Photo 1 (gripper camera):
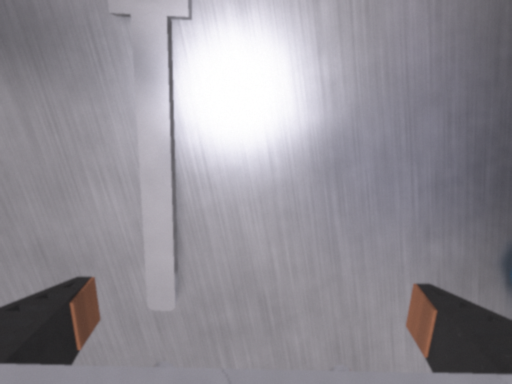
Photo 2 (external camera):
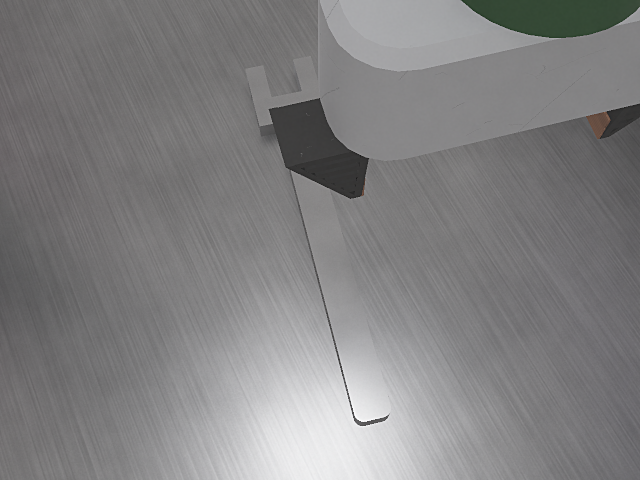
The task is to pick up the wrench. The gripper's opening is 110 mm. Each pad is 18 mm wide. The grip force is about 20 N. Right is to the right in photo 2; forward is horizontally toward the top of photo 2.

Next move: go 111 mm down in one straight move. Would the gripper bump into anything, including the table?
Yes
